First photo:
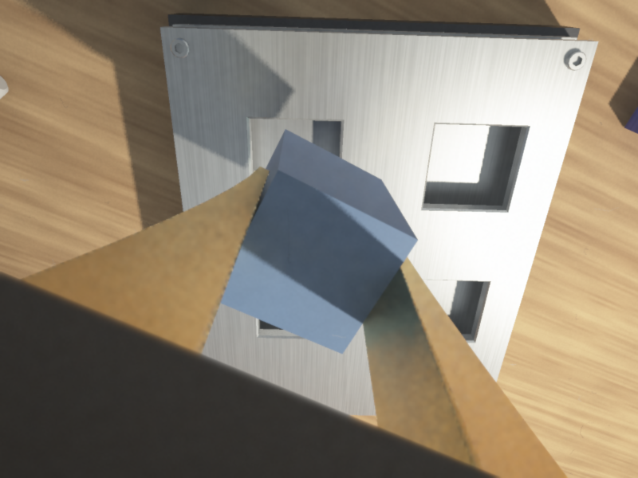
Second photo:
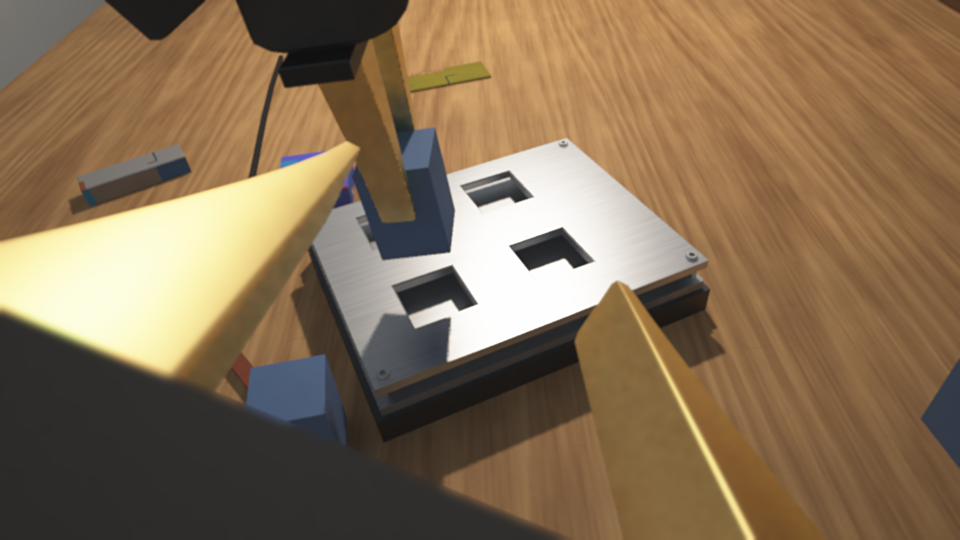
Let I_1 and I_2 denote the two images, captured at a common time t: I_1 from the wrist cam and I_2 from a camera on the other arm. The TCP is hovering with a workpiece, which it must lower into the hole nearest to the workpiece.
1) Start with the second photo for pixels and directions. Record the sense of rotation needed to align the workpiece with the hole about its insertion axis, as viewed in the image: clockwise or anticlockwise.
anticlockwise
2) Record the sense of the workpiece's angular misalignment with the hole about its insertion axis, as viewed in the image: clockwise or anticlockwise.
clockwise
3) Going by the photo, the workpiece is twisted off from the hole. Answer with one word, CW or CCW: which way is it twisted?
CW
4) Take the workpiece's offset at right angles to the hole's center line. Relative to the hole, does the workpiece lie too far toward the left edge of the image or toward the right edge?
It lies too far toward the left edge.
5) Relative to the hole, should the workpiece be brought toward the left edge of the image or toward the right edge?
It should be brought toward the right edge.
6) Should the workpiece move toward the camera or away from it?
toward
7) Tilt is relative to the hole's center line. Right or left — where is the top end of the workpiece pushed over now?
It is pushed over to the left.
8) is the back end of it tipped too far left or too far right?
left
